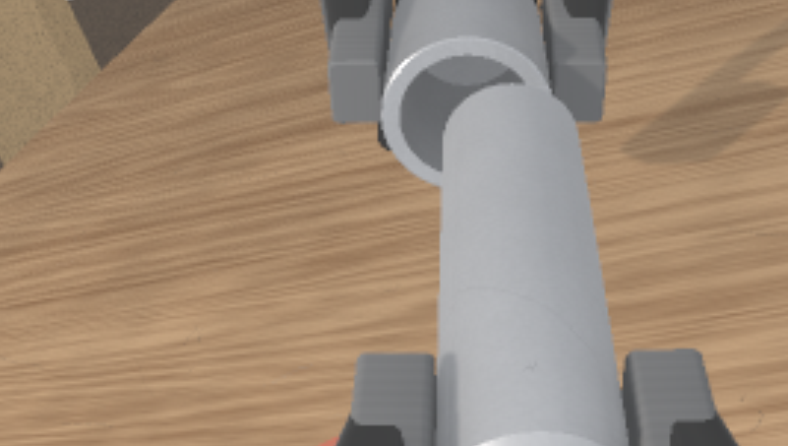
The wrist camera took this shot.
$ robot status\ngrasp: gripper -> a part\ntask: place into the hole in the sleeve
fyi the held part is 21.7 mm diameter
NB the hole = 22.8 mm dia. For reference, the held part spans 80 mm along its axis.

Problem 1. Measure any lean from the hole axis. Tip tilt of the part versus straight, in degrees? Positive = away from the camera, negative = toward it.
-2°

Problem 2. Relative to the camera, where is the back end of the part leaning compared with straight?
Away from the camera

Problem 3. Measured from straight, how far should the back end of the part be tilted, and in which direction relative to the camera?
2°, toward the camera

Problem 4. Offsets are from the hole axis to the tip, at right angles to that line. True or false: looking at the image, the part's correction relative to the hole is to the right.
False

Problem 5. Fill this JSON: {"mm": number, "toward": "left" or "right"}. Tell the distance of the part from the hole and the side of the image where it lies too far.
{"mm": 6.8, "toward": "right"}

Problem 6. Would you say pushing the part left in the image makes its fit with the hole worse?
No
